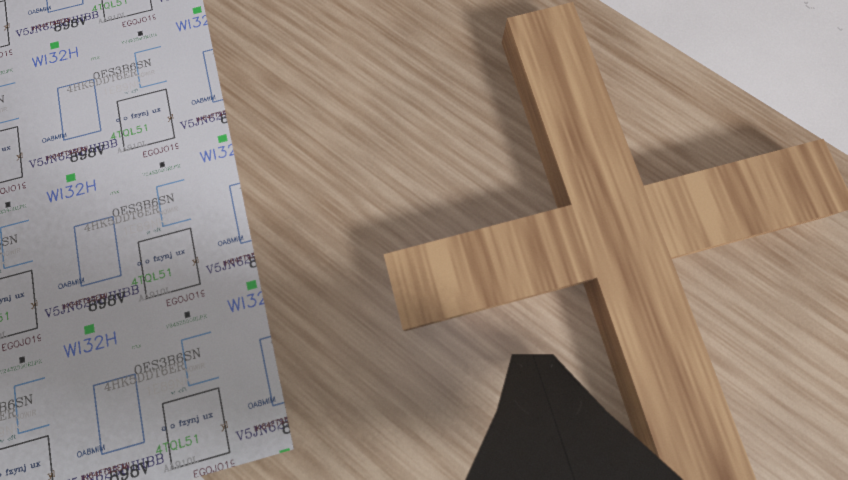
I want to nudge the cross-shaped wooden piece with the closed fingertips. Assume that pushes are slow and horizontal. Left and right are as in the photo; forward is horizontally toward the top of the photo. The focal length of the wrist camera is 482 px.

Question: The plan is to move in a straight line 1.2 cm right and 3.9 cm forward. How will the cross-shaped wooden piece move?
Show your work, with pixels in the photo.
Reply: The push goes from (530, 361) to (562, 237).
In the photo, it goes mostly up.
The center of mass is at (612, 235).
The push's line passes left of the center of mass.
Pushing up, left of the center of mass, turns it clockwise.
Answer: It slides, and turns clockwise by about 10° (seen from above).
